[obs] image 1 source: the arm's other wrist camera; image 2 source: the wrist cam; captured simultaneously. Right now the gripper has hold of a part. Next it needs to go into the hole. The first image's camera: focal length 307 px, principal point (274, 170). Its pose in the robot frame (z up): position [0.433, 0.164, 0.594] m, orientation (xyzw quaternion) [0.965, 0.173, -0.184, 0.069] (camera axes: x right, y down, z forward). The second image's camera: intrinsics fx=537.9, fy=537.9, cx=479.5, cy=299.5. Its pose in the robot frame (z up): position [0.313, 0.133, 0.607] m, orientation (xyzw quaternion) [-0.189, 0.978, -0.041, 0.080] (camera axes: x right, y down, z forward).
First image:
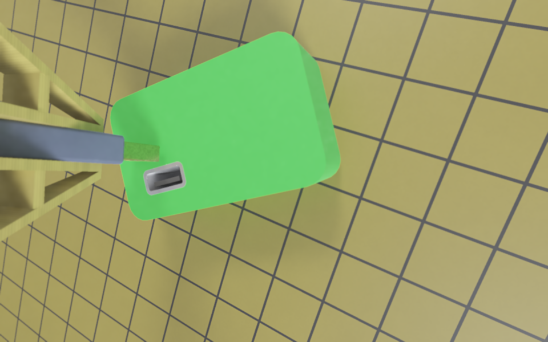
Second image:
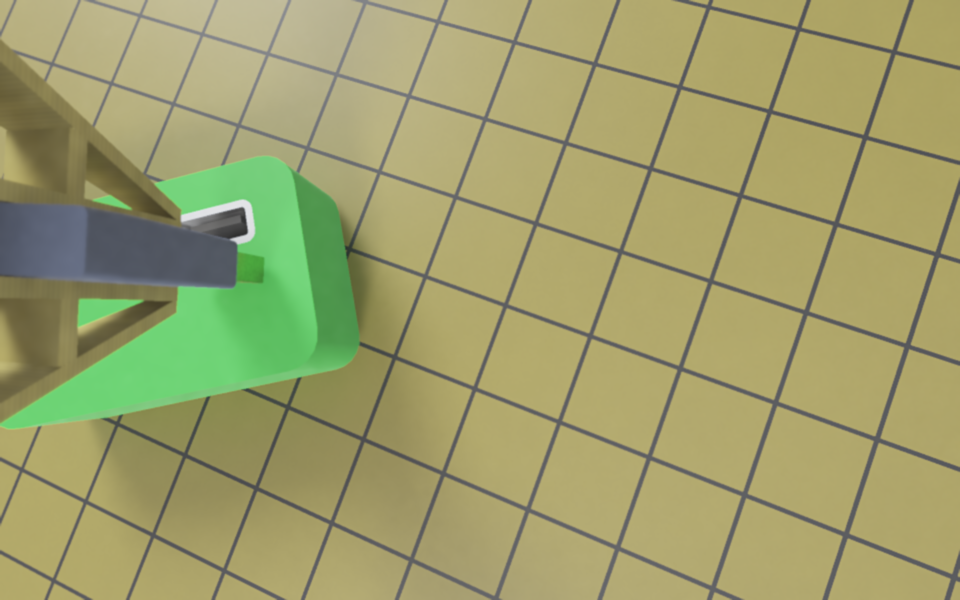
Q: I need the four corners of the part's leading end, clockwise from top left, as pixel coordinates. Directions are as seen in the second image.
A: (195, 254), (265, 256), (264, 283), (194, 280)

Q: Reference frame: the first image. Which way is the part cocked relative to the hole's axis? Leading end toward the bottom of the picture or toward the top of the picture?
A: down

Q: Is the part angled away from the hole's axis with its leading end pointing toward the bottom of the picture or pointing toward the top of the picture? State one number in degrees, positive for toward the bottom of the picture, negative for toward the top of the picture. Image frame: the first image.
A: 6

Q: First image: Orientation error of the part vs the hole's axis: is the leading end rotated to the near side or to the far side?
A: near side

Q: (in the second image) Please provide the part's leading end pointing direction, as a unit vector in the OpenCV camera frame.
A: [0.04, 0.01, 1.00]

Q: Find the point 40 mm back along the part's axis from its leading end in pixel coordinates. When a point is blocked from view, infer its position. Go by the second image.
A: (13, 239)

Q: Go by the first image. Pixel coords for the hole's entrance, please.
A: (164, 178)

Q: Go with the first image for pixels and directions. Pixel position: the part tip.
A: (145, 153)

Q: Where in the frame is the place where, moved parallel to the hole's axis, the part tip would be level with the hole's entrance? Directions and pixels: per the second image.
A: (235, 270)

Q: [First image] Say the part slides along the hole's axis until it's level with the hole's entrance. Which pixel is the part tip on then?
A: (150, 153)

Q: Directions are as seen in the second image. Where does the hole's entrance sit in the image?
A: (213, 228)

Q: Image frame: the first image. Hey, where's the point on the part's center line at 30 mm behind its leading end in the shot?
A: (21, 142)

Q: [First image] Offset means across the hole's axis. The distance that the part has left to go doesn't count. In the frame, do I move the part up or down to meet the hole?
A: down

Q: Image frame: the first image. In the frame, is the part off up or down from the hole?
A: up

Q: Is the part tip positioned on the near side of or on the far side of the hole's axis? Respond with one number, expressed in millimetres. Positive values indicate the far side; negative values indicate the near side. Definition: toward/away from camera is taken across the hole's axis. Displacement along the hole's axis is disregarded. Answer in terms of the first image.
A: 4.4

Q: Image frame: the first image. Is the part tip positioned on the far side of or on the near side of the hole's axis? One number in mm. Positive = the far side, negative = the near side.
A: 4.4

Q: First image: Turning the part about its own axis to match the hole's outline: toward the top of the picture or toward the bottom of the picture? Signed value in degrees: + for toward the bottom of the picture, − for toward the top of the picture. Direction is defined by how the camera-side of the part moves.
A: -14

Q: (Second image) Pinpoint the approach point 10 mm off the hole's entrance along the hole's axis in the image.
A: (173, 213)

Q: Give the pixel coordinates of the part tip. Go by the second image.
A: (229, 268)

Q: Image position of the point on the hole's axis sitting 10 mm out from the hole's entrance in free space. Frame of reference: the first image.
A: (136, 182)

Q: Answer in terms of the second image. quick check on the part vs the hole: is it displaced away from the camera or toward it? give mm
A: toward the camera, 6.8 mm

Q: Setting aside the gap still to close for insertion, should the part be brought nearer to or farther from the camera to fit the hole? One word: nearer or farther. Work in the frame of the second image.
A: farther
